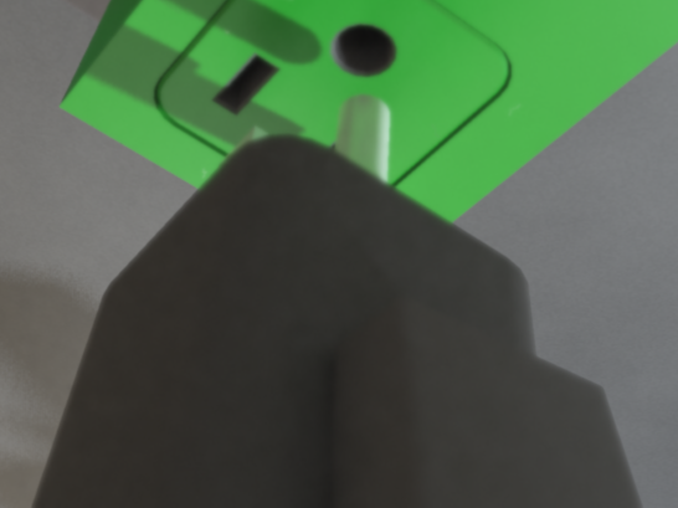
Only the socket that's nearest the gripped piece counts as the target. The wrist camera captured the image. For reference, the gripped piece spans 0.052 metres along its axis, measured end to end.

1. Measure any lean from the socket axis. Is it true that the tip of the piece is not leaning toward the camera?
Yes
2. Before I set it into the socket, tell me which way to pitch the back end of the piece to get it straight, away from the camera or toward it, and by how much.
Away from the camera by 1.8°
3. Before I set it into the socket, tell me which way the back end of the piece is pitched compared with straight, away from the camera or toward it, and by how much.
Toward the camera by 1.8°
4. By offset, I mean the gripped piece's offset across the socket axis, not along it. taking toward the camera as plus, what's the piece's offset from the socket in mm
-3.7 mm
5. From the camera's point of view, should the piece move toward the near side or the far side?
Toward the near side.
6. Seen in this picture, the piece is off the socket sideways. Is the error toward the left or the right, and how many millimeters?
Toward the right, 0.9 mm
